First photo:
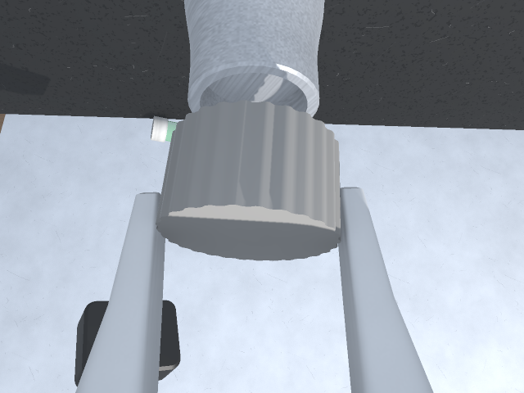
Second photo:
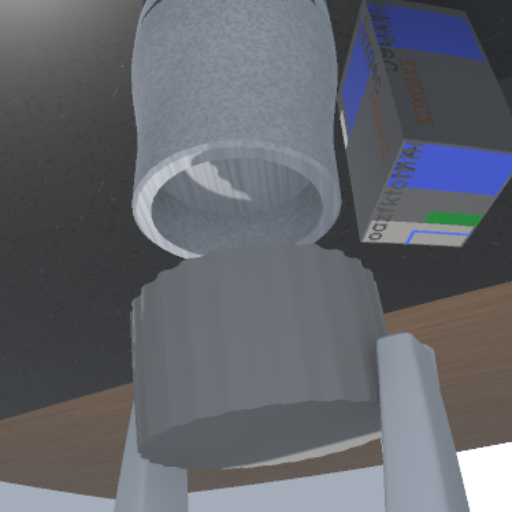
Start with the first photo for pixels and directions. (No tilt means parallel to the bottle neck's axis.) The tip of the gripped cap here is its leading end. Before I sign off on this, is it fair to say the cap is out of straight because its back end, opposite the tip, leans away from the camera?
No

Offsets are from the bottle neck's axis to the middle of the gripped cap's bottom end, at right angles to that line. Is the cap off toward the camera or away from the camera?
toward the camera

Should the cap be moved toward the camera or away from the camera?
away from the camera

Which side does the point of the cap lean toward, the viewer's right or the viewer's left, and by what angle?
The viewer's right, 4°

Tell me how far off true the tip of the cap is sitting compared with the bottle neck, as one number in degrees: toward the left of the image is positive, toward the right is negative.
-4°

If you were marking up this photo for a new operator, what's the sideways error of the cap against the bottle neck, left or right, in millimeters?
Right, 0.6 mm

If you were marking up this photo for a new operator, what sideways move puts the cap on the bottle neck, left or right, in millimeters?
Left, 0.6 mm

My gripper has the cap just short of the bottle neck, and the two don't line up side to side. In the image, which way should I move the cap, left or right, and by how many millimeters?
Left, 0.6 mm
